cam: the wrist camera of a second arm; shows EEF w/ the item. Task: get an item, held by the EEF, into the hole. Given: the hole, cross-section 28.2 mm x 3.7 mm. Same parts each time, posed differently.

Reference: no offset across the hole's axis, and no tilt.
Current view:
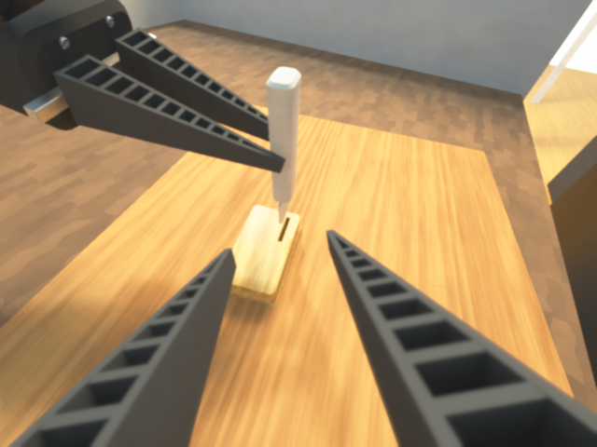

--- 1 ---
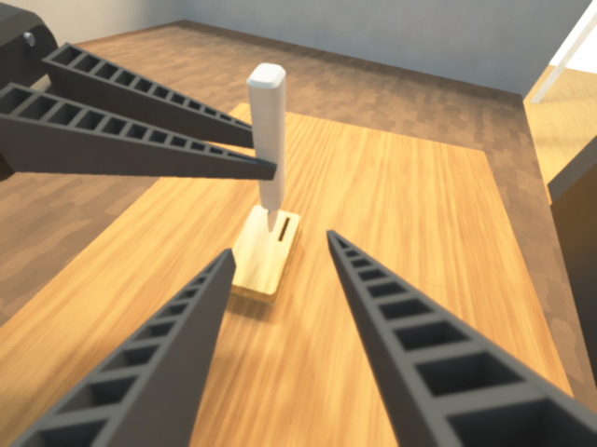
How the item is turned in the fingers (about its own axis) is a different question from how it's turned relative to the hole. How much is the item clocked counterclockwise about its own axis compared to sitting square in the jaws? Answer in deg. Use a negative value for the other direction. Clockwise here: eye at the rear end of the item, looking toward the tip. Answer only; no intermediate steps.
-13

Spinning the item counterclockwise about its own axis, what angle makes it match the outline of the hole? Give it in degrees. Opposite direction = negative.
-2

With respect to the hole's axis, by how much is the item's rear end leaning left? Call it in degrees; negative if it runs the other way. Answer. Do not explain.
0

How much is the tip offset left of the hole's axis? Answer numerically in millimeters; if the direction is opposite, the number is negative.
8.5
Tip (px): (274, 225)

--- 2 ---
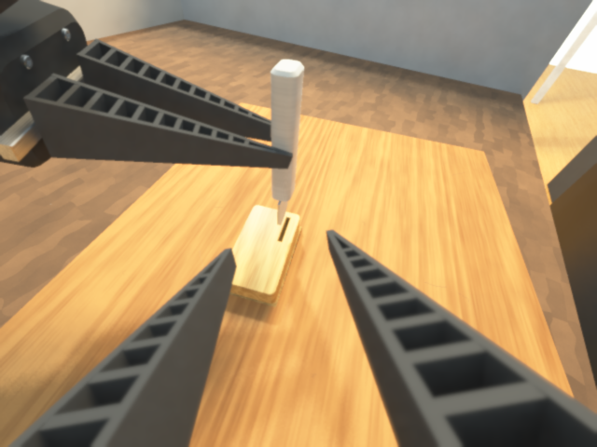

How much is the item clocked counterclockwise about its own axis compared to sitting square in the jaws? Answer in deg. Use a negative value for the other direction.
-17

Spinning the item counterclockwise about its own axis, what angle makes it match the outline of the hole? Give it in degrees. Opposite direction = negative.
-1

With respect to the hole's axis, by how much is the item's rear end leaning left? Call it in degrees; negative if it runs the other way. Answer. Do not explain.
-2

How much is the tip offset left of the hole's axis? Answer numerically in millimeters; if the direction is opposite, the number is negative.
1.5
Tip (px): (282, 220)
